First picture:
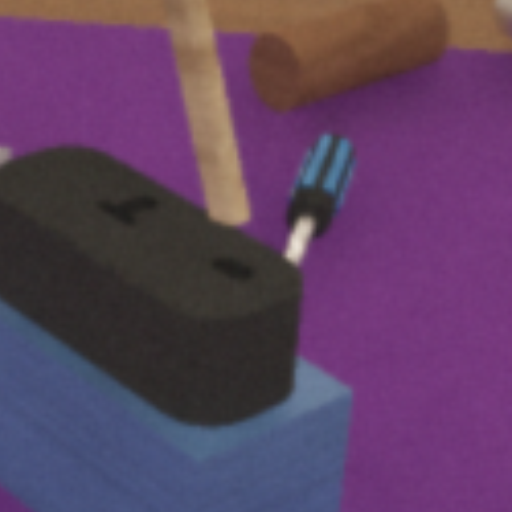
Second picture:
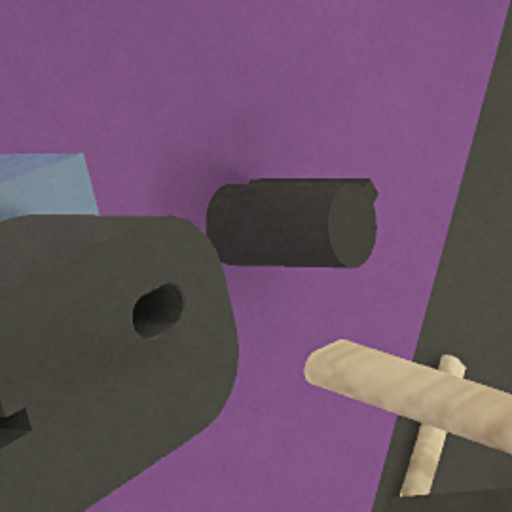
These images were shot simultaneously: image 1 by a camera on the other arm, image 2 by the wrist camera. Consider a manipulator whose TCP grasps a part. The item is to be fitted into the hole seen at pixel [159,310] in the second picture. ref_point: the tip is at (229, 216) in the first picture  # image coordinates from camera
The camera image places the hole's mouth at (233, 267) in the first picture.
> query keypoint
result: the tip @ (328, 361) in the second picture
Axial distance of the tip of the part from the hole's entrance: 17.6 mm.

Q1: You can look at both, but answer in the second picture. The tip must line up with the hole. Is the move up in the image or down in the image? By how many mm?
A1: 5.7 mm up
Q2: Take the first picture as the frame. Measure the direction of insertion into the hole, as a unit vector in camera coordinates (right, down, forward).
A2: [-0.01, 0.81, 0.59]
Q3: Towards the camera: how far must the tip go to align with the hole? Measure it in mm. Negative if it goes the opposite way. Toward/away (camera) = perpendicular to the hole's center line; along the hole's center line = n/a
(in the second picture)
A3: 11.8
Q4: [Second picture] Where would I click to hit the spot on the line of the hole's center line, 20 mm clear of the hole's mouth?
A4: (290, 315)
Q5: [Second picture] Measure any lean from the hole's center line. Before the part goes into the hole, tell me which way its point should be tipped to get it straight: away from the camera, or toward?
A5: Toward
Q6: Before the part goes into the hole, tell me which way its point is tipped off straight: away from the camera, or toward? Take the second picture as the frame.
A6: Away
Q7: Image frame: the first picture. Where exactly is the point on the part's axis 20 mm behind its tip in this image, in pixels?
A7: (207, 110)
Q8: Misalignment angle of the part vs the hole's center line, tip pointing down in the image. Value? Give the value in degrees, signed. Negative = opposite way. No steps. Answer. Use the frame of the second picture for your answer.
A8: -12
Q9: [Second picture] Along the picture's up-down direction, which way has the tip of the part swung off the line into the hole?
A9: Upward
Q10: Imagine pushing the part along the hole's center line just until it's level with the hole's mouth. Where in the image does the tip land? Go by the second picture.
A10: (218, 356)
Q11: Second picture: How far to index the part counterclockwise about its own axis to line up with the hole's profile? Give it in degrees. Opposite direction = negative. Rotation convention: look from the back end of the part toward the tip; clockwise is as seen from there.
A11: 1
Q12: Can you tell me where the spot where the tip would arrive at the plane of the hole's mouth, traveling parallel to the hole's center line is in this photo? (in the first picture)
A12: (224, 303)
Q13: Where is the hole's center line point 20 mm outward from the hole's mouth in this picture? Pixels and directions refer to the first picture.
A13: (239, 170)
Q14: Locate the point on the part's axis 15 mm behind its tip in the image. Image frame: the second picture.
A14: (415, 391)
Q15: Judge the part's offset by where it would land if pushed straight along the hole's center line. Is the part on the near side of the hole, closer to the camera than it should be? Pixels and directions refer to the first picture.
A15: Yes
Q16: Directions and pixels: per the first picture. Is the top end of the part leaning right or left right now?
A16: Left
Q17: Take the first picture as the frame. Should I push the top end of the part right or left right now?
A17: Right
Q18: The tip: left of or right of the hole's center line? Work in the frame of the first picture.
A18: Left
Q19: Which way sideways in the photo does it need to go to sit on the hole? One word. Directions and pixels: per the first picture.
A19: right
